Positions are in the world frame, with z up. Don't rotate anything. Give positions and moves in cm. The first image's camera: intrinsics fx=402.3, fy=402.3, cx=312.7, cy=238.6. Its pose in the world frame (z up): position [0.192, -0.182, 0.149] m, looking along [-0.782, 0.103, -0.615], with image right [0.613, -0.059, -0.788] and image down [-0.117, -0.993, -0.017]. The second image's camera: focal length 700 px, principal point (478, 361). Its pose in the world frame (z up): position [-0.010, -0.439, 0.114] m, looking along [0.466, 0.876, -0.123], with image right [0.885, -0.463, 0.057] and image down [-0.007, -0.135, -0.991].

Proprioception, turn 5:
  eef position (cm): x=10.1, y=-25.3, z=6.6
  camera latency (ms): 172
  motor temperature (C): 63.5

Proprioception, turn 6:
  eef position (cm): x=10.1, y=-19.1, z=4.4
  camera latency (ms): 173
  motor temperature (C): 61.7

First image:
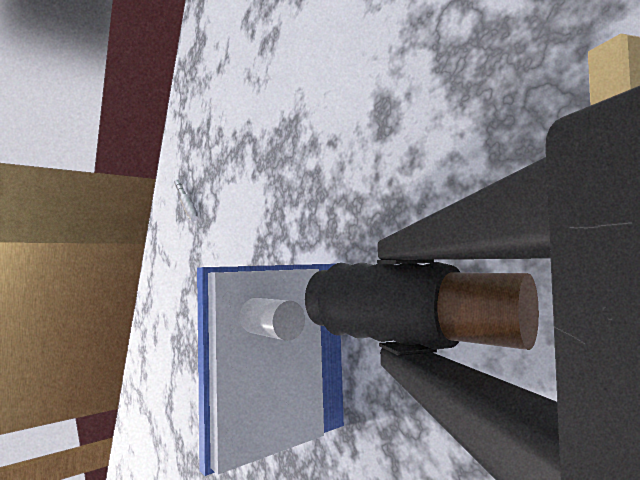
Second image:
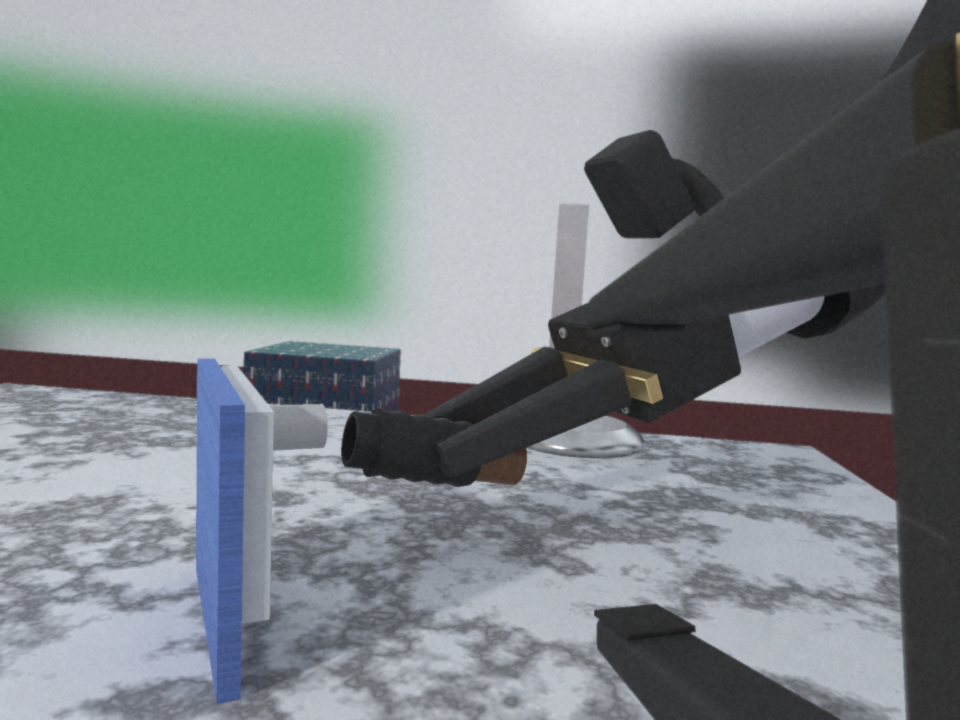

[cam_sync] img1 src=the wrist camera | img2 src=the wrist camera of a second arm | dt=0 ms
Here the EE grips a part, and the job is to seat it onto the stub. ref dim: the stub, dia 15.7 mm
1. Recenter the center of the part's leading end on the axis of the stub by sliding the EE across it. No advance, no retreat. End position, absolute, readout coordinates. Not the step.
x=10.1, y=-20.0, z=5.1
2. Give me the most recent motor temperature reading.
61.7 C
